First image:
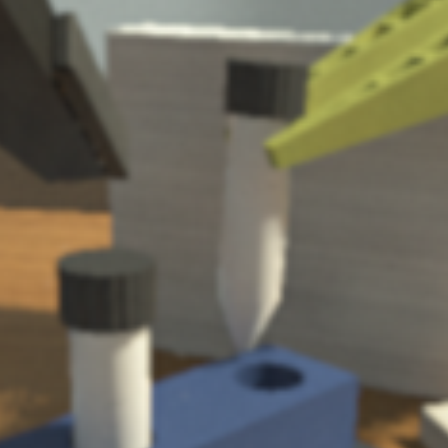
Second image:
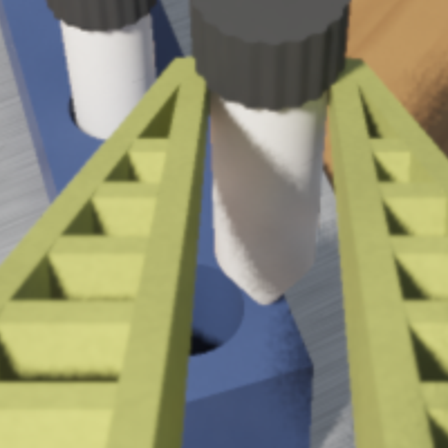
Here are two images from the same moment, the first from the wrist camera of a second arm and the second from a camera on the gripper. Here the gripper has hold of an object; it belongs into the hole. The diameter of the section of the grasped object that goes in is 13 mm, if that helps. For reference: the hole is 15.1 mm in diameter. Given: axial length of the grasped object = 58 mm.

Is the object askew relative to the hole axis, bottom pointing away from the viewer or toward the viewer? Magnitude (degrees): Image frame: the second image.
Away, 4°
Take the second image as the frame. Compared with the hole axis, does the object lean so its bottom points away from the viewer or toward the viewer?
Away
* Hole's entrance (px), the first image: (268,376)
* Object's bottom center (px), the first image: (243,348)
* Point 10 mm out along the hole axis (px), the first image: (270,330)
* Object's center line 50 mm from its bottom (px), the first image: (264,106)
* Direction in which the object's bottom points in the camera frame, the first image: [-0.09, 0.94, 0.34]
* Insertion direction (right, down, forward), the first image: [-0.03, 0.92, 0.38]
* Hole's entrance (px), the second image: (188,308)
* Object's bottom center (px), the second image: (265,294)
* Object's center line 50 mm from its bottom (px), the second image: (269,40)
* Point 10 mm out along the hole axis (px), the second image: (185,263)
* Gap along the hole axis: 2.6 mm
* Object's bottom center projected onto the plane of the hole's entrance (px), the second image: (265,305)
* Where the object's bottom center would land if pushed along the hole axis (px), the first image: (243,359)
